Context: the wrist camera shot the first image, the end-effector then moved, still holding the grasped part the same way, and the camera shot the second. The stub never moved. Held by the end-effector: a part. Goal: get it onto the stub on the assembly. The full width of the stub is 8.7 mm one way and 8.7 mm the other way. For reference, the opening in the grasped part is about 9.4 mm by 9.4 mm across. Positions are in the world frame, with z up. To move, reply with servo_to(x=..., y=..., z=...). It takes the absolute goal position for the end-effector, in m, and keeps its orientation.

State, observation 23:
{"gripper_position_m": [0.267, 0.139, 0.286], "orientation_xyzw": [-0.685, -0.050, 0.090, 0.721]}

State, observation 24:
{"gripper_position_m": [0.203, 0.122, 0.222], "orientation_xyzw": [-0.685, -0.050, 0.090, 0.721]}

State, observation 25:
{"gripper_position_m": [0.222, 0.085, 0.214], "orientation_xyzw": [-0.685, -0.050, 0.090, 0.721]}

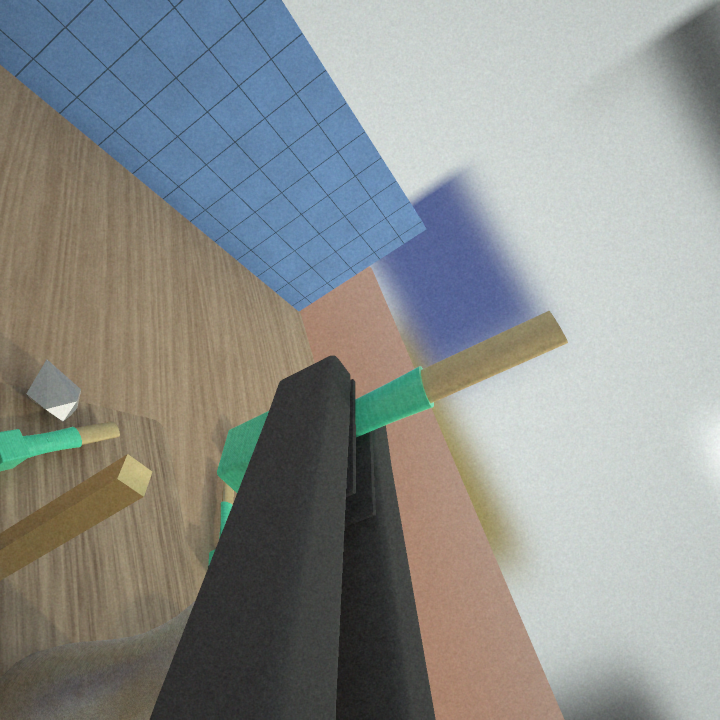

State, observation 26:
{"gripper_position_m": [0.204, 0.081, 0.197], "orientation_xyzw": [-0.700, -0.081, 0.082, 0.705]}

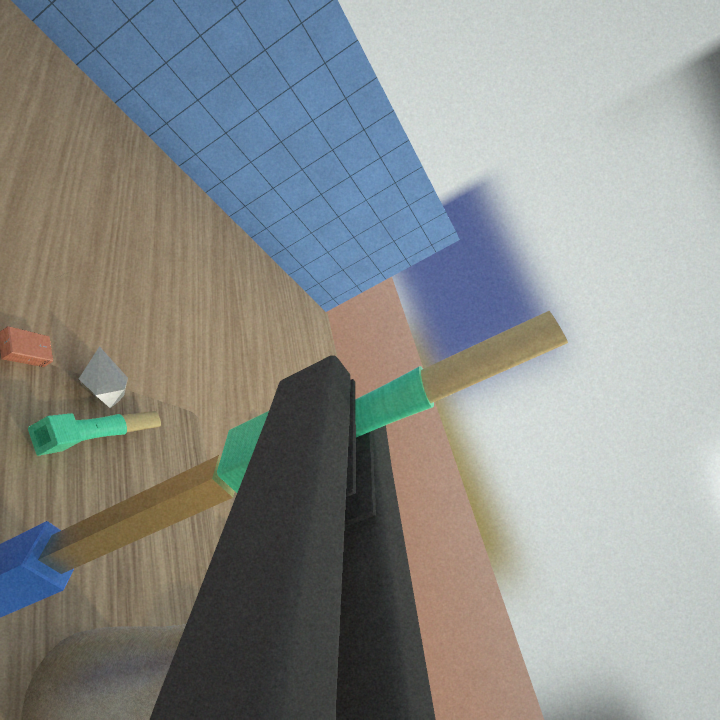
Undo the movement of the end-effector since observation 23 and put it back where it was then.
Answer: servo_to(x=0.267, y=0.139, z=0.286)

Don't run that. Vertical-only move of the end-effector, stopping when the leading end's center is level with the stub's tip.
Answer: servo_to(x=0.204, y=0.081, z=0.192)
